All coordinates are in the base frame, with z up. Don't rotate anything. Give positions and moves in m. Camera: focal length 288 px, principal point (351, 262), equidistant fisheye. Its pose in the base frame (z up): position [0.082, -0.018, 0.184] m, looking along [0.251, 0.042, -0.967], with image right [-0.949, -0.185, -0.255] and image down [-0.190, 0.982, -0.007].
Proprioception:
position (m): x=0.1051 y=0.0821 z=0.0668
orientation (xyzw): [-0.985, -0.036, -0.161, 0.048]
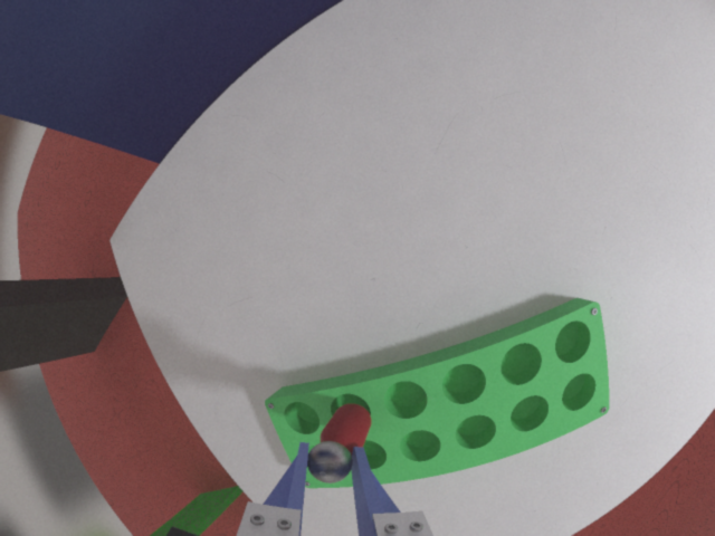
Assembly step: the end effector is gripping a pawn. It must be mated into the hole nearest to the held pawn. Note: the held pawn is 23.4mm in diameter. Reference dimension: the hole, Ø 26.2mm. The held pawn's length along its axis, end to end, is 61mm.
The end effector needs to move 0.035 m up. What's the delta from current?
x=0.0000 y=0.0000 z=0.0350
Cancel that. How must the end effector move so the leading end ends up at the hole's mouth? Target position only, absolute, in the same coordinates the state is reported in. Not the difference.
x=0.1085 y=0.0796 z=0.0620
